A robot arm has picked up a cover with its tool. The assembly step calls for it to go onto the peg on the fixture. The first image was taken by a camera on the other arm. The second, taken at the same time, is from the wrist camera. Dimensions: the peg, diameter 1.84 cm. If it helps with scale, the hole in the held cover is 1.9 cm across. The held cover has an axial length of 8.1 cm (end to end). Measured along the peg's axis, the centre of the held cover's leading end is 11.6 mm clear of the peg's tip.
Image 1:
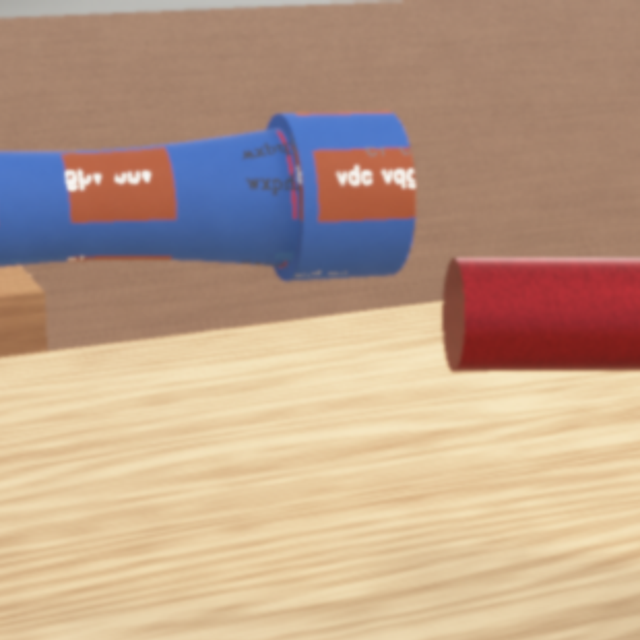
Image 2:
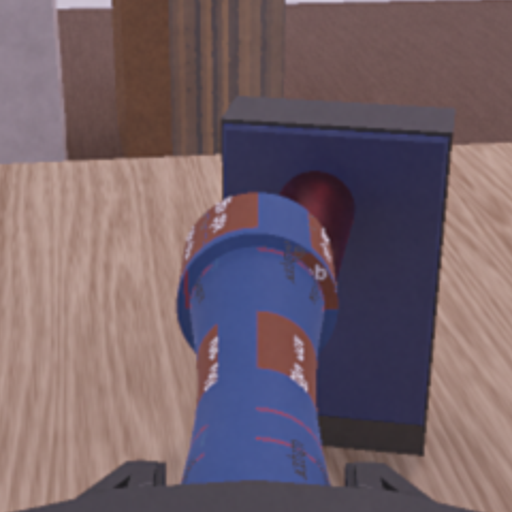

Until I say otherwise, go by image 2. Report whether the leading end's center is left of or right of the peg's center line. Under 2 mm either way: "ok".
Left
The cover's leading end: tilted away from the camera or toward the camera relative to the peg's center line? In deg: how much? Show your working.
Leading end at (257, 263)
50 mm back along its center line: (256, 417)
If it were straight, that would be at (191, 414)
The difference has a component of 18.2 px toward the camera
At about 6.43 px/mm, that's 18.2 / 6.43 = 2.8 mm
Its back end leans asin(2.8 / 50) = 3° that way, so its leading end points away from the camera
So: Away, 3 degrees
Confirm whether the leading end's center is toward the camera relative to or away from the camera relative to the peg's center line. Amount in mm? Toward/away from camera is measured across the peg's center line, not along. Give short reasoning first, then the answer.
Image 2: leading end at (257, 263), peg at (269, 336)
Image 1: leading end at (389, 194), peg at (453, 315)
Let g be the gap along the axis, d the offset away from image 2's camera, and s the offset to the right in image 2
s ≈ -6.8 mm
In image 2 it looks -10.9 mm out along the axis: 0.48 g + 0.88 d + 0.03 s = -10.9
In image 1 it looks 10.0 mm out along the axis: 0.98 g + 0.13 d - 0.16 s = 10.0
Solving: g = 11.5 mm, d = -18.4 mm
So: Toward, 18.4 mm
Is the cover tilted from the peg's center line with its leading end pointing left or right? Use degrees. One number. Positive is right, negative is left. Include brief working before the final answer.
Leading end at (257, 263)
50 mm back along its center line: (256, 417)
If it were straight, that would be at (191, 414)
The difference has a component of 61.1 px right
At about 7.67 px/mm, that's 61.1 / 7.67 = 8.0 mm
Its back end leans asin(8.0 / 50) = 9° that way, so its leading end points left
So: -9
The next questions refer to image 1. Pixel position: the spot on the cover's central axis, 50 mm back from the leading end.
(69, 206)
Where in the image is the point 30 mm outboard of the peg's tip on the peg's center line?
(269, 315)
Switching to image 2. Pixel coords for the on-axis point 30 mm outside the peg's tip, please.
(239, 419)
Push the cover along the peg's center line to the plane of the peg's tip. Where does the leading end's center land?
(268, 237)
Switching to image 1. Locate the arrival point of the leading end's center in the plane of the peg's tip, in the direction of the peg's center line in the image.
(462, 194)
